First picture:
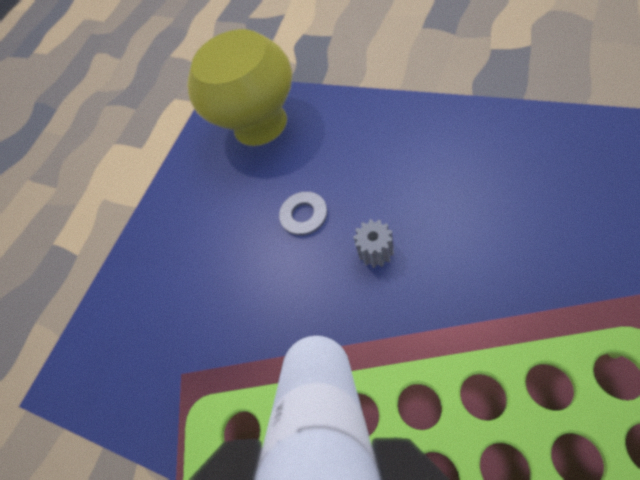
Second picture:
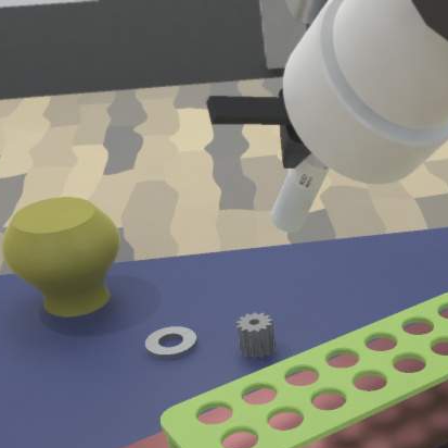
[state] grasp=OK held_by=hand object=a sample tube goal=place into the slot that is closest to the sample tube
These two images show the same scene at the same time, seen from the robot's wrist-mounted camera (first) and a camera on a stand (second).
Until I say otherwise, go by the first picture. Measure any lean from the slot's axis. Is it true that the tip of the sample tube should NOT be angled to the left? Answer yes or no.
yes
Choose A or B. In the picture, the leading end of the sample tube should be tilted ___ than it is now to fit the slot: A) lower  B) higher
A
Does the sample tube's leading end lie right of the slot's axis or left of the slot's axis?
Right
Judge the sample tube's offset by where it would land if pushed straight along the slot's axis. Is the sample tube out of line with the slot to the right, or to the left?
right
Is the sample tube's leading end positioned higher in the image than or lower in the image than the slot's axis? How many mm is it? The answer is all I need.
Higher, 4 mm
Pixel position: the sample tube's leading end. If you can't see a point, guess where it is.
(316, 367)
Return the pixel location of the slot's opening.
(357, 415)
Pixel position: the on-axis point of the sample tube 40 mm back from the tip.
(317, 465)
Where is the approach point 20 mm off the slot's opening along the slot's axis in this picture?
(350, 410)
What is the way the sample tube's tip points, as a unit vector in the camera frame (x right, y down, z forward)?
[-0.01, -0.02, 1.00]
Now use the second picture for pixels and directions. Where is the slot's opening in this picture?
(301, 375)
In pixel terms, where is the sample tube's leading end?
(285, 220)
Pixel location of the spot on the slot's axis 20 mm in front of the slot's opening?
(298, 343)
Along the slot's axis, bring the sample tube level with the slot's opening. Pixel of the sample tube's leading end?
(301, 370)
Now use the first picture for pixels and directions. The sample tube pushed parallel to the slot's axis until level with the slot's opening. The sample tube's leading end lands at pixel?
(360, 406)
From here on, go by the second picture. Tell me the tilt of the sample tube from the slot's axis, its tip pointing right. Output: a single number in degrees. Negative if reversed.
-21.0
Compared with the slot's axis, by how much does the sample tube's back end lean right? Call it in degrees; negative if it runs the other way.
21.0
